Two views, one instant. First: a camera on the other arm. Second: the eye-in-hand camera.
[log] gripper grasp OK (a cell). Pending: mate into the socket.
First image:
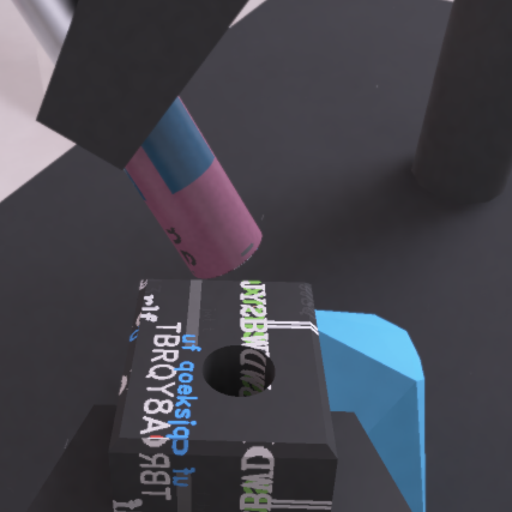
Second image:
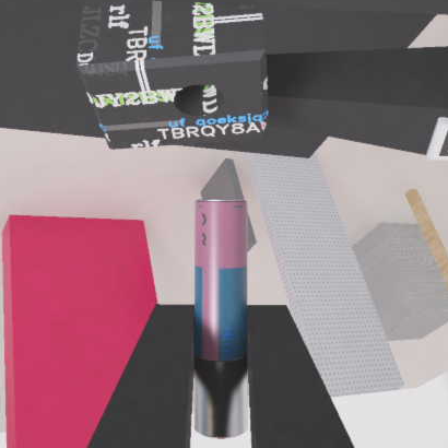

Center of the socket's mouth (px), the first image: (238, 369)
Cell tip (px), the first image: (227, 254)
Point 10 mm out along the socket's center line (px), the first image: (240, 318)
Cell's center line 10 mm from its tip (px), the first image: (189, 193)
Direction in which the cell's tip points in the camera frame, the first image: [0.50, 0.79, 0.35]
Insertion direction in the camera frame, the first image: [0.00, 0.87, 0.50]
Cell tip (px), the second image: (220, 199)
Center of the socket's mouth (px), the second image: (198, 100)
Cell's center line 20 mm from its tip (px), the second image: (220, 301)
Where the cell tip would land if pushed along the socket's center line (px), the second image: (217, 105)
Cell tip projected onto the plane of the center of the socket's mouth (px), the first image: (225, 387)
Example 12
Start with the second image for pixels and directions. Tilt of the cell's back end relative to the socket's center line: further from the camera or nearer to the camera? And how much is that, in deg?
30 deg further
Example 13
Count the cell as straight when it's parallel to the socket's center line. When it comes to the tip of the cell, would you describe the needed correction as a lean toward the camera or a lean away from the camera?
Away
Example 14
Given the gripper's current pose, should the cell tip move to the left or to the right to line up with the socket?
Left
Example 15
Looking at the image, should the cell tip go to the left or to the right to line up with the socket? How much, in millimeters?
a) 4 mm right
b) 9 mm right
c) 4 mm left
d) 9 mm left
c
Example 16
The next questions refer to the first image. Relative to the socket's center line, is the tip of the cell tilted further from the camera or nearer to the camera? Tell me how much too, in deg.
4 deg nearer
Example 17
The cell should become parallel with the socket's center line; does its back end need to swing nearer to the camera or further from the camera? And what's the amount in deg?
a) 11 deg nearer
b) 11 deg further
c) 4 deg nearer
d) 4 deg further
c
